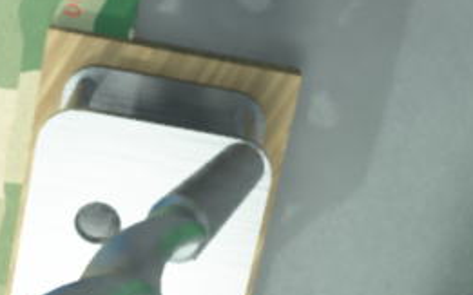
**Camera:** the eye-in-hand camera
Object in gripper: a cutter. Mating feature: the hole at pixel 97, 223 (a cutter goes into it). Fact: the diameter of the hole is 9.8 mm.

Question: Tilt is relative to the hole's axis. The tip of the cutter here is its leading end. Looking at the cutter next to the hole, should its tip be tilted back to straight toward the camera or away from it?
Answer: Its tip should be tilted back toward the camera.

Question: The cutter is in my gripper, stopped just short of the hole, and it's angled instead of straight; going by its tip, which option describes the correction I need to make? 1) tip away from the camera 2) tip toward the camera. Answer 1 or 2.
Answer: 2

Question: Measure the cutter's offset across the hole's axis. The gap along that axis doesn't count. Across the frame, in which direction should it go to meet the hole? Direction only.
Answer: left

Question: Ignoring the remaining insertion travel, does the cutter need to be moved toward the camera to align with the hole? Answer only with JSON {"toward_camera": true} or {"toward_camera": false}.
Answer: {"toward_camera": false}

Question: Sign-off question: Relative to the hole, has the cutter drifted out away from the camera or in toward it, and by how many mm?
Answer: In toward the camera, 24.5 mm

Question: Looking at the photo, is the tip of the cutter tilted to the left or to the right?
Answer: To the right.

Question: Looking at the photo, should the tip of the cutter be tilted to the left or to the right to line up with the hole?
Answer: To the left.
